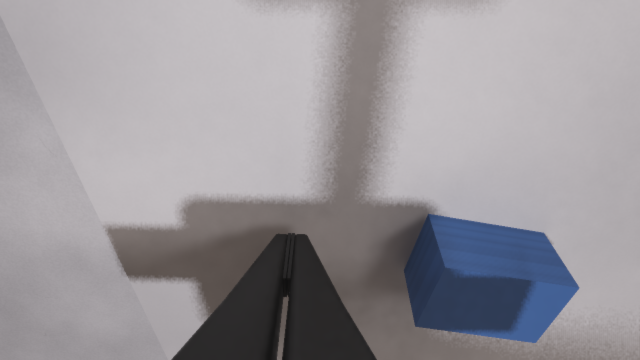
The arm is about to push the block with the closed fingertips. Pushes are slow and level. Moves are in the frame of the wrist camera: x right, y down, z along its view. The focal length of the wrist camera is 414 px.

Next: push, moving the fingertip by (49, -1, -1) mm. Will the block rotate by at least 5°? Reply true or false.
true

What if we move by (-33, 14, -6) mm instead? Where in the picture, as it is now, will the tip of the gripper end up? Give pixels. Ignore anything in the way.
(183, 289)
